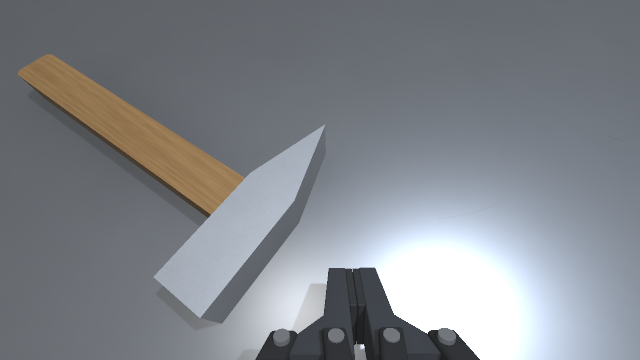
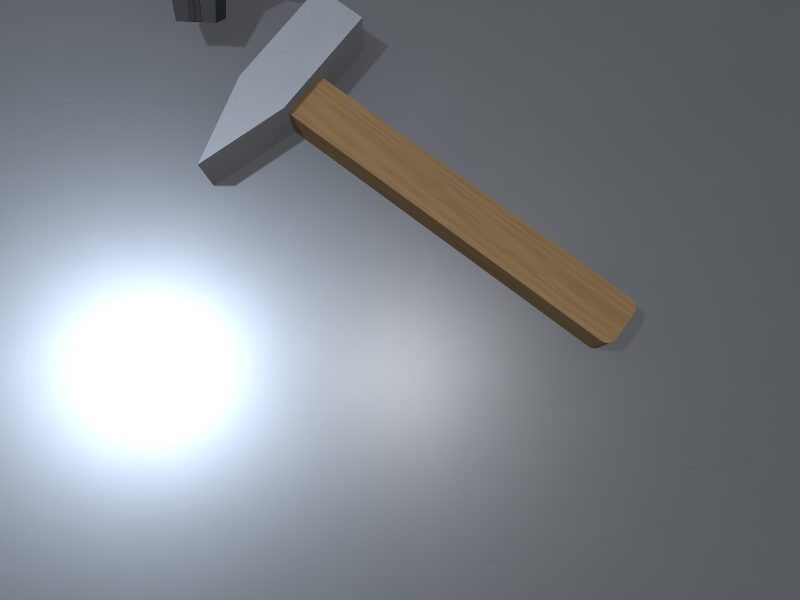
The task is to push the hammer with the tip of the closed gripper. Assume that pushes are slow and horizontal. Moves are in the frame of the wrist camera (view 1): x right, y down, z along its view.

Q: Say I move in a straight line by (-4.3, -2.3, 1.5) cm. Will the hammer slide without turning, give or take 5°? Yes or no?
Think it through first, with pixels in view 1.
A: The push goes from (351, 286) to (251, 222).
In view 1, it goes mostly left.
The center of mass is at (237, 213).
The push's line passes through the center of mass.
Pushing left, through the center of mass, slides it with almost no turn.
Answer: Yes

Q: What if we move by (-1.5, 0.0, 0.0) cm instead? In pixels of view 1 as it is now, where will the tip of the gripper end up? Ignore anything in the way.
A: (314, 286)
